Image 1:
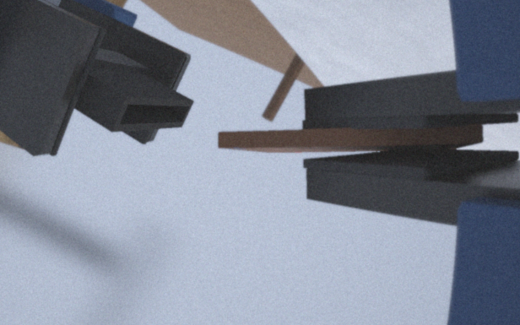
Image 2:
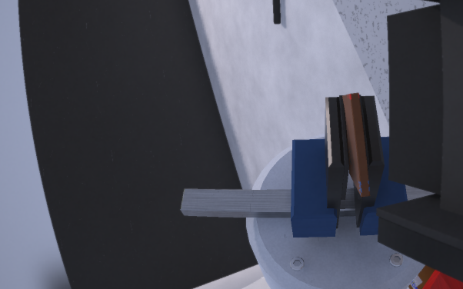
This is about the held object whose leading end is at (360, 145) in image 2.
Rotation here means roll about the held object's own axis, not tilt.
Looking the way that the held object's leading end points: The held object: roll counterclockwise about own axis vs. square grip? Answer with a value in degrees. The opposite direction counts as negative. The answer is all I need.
-5
